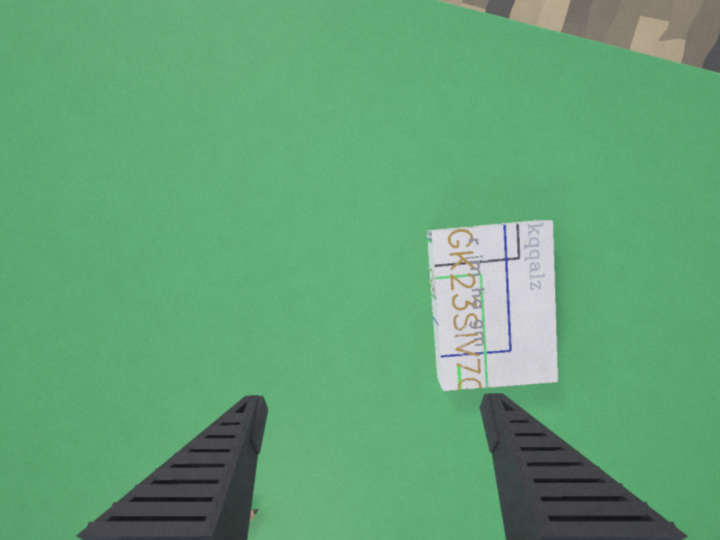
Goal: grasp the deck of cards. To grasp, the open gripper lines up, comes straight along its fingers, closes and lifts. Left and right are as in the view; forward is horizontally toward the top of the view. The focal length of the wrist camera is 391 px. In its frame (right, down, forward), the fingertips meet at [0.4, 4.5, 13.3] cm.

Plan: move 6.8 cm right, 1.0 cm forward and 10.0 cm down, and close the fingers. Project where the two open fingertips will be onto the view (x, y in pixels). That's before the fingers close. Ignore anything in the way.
[424, 308] and [550, 306]

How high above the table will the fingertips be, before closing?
0.4 cm

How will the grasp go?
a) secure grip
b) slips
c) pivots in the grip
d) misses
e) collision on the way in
a

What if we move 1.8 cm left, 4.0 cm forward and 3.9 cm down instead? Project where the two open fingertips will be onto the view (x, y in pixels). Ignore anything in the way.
[246, 271] and [416, 268]

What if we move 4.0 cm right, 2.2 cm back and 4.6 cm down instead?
[379, 402] and [539, 401]

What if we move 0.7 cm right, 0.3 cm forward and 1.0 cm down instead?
[293, 382] and [494, 380]

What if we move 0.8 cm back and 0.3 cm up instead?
[265, 426] and [482, 425]
